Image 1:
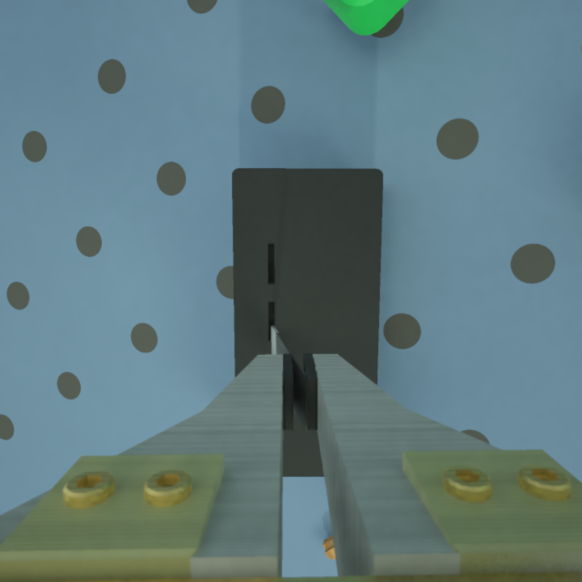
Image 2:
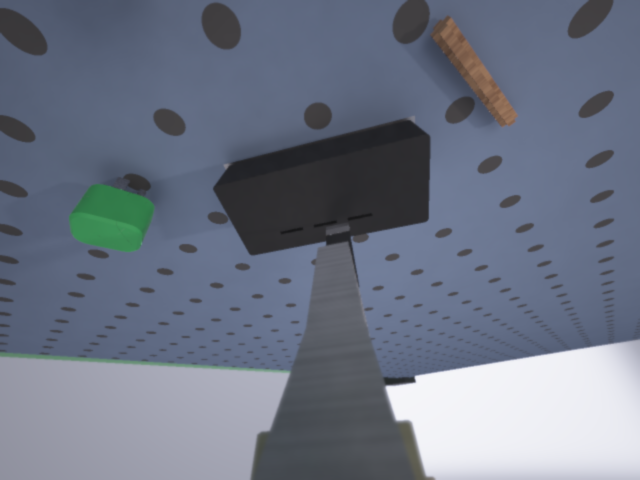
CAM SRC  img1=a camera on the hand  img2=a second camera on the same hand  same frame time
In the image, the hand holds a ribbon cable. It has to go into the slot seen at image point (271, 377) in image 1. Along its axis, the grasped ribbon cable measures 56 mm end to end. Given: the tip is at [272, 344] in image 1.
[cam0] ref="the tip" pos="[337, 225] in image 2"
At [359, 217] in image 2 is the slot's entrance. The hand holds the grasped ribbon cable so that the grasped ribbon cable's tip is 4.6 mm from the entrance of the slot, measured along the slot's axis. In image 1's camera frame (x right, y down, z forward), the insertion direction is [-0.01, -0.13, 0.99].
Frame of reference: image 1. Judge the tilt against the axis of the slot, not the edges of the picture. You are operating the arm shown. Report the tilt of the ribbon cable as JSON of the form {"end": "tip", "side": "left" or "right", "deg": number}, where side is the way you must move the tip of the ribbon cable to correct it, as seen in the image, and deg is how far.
{"end": "tip", "side": "right", "deg": 10}
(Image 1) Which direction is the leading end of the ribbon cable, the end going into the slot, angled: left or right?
left
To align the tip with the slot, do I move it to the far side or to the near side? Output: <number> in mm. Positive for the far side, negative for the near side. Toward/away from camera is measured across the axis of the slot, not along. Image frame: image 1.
13.9
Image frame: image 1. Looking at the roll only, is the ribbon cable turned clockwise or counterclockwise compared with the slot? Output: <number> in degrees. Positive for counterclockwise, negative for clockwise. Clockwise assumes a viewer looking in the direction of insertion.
1
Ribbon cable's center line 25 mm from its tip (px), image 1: [284, 364]
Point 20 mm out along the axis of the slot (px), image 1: [269, 396]
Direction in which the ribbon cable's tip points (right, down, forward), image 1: [-0.18, -0.13, 0.97]
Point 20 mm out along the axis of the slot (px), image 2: [364, 238]
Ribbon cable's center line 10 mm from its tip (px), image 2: [337, 233]
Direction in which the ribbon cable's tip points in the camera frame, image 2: [0.04, -0.46, 0.89]
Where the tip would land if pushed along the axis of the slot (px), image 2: [336, 221]
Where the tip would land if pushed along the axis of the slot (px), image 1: [273, 341]
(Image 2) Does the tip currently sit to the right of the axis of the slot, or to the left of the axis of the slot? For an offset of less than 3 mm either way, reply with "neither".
Left
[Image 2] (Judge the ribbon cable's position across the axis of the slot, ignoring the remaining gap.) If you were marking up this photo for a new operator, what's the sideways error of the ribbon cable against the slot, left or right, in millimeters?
Left, 13.9 mm
